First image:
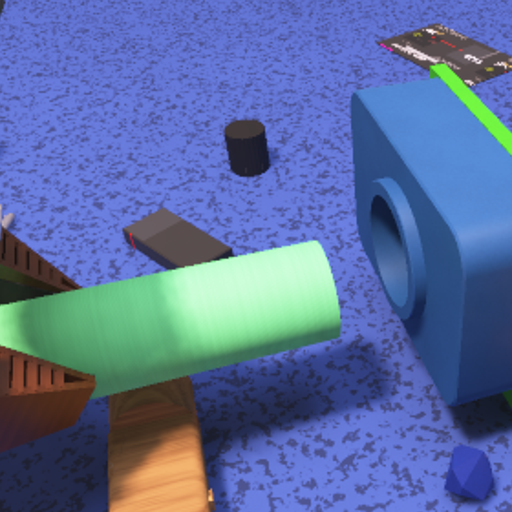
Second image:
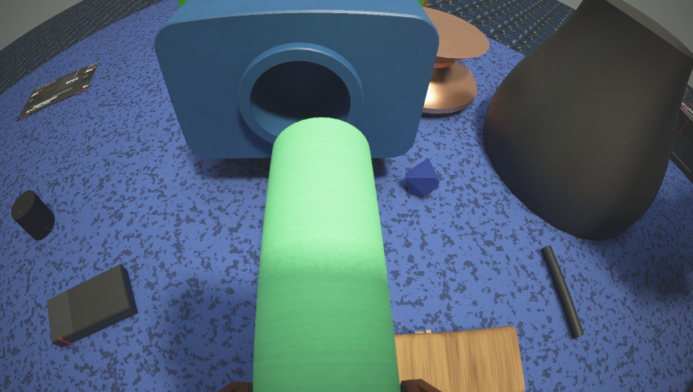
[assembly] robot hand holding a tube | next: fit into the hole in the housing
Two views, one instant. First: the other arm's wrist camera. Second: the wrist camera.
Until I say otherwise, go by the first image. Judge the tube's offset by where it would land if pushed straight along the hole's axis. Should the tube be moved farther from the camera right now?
Yes
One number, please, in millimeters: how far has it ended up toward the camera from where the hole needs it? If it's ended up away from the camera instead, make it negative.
+4.0 mm
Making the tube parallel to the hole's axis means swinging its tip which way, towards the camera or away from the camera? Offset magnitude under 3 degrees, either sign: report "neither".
neither
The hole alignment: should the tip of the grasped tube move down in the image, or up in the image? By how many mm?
Up, 7.2 mm
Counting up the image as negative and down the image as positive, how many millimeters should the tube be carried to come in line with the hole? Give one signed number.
-7.2 mm
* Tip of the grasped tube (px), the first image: (325, 289)
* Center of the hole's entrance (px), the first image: (388, 251)
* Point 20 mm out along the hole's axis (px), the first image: (326, 265)
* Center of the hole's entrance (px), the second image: (299, 104)
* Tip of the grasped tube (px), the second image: (321, 156)
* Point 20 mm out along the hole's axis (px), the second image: (295, 143)
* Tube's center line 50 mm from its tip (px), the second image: (323, 317)
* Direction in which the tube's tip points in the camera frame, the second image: [-0.06, -0.78, 0.62]
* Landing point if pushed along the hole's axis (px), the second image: (321, 111)
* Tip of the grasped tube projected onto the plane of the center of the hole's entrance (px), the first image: (396, 273)
